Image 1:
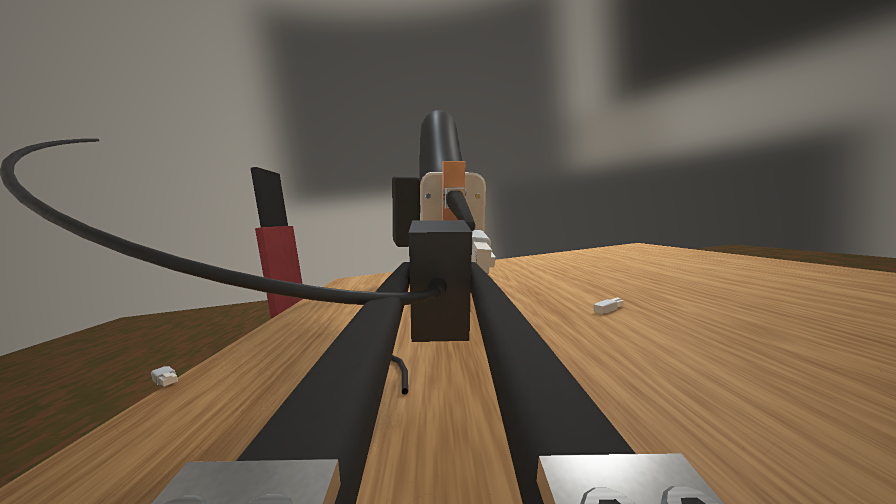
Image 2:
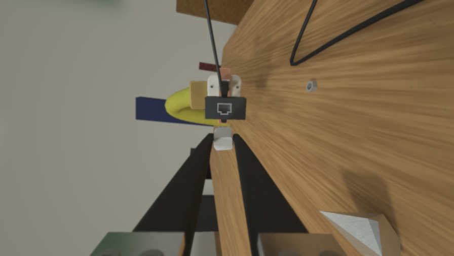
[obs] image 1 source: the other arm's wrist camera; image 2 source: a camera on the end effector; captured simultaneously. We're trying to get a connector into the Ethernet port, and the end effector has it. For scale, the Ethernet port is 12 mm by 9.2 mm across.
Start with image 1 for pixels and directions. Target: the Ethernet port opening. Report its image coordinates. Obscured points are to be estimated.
(436, 264)
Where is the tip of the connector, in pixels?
(483, 261)
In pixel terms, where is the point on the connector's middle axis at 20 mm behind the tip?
(476, 250)
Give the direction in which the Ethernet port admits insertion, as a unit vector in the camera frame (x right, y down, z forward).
[0.06, 0.25, -0.97]
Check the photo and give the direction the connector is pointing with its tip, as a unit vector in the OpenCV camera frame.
[0.06, 0.25, -0.97]
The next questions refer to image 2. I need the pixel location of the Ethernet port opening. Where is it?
(224, 107)
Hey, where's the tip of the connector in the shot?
(223, 129)
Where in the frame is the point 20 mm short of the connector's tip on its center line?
(223, 135)
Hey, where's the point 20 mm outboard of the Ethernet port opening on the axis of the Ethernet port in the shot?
(224, 110)
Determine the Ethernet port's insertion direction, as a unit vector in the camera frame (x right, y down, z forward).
[-0.01, -0.25, 0.97]
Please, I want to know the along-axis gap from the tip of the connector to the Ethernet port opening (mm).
3.5
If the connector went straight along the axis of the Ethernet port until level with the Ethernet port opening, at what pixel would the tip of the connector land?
(223, 128)
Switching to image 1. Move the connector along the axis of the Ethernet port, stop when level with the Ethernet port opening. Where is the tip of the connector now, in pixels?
(484, 263)
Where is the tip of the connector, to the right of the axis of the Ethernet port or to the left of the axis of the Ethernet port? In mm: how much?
20.4 mm right
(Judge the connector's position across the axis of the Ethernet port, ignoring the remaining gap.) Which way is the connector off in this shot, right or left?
It's off to the right.
